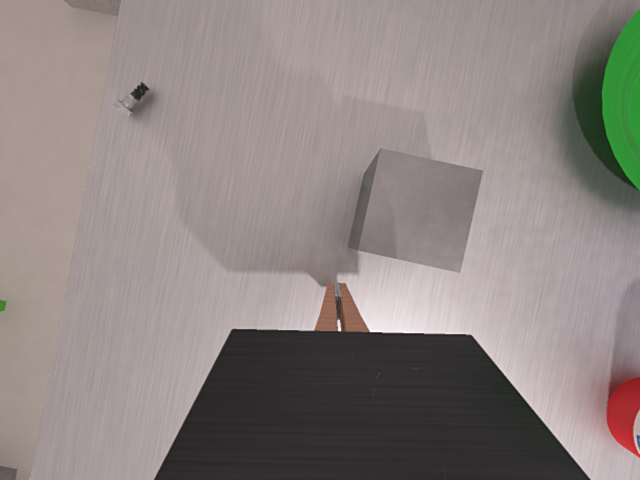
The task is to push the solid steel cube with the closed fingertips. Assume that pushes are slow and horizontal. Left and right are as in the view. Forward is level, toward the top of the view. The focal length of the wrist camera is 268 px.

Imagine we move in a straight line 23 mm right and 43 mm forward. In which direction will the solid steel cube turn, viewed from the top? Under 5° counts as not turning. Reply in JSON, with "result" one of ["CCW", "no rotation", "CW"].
{"result": "CW"}
